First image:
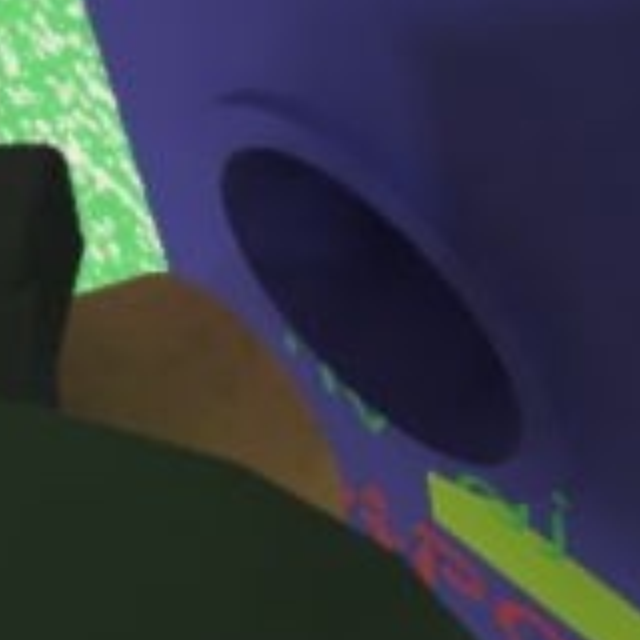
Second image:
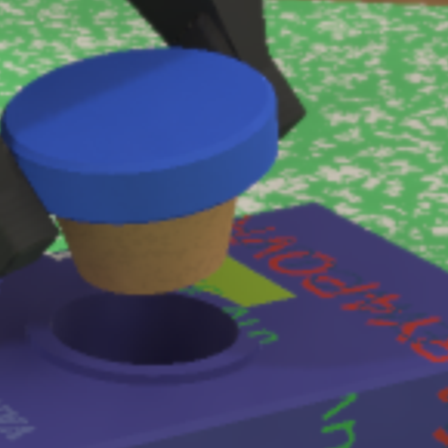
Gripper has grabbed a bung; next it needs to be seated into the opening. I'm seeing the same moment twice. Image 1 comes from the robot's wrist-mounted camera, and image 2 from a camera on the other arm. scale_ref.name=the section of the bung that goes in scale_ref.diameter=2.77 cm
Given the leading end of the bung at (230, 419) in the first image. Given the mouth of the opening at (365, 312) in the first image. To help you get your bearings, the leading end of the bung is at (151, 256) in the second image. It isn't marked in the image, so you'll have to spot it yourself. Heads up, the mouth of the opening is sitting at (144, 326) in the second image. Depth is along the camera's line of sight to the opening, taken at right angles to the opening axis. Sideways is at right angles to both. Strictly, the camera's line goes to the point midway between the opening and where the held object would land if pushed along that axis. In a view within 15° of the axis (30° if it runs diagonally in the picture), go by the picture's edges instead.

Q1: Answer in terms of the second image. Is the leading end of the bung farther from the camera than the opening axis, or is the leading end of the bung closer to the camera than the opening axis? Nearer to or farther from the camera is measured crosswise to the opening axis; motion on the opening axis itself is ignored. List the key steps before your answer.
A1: The second image: leading end at (151, 256), opening at (144, 326)
The first image: leading end at (230, 419), opening at (365, 312)
Let g be the gap along the axis, d the offset away from the second image's camera, and s the offset to the right in the second image
s ≈ 0.5 mm
In the second image it looks 10.2 mm out along the axis: 0.92 g + 0.4 d = 10.2
In the first image it looks -0.9 mm across the axis (down is positive): 1.0 d - 0.09 s = -0.9
Solving: g = 11.5 mm, d = -0.9 mm
So: closer

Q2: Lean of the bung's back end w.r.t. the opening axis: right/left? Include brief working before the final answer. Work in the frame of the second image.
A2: Leading end at (151, 256)
20 mm back along its center line: (138, 133)
If it were straight, that would be at (157, 125)
The difference has a component of 18.8 px left
At about 7.12 px/mm, that's 18.8 / 7.12 = 2.6 mm
Its back end leans asin(2.6 / 20) = 7° that way, so its leading end points right
So: left

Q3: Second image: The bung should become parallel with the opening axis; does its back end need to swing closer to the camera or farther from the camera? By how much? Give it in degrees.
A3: 8° farther
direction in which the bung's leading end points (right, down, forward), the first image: [0.67, -0.44, 0.60]
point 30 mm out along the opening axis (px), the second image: (153, 133)
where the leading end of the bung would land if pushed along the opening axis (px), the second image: (147, 328)
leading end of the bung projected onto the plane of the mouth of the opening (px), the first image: (354, 304)
